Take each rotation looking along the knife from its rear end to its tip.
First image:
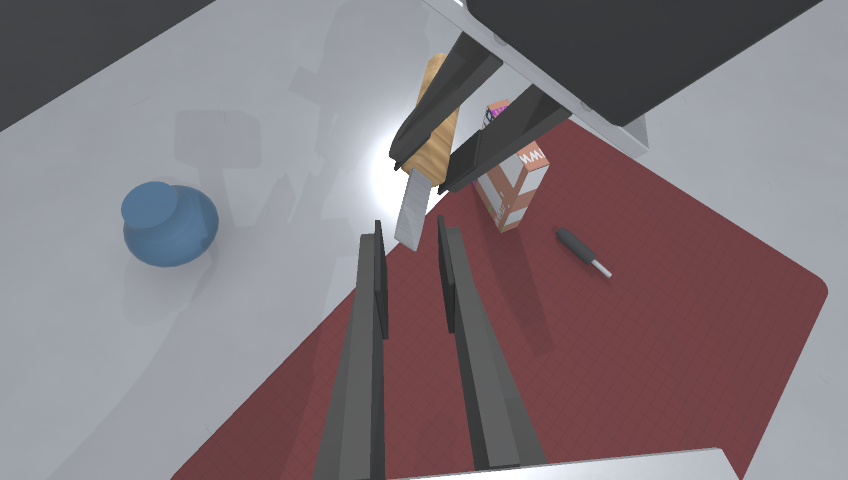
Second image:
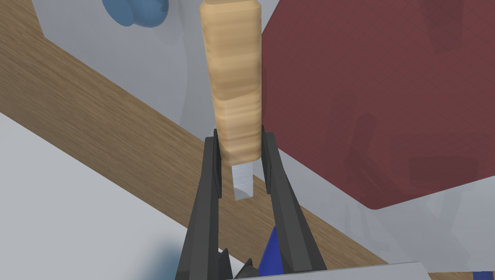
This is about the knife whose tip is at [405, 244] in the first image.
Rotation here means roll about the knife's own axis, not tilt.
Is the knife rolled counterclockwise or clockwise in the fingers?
Counterclockwise
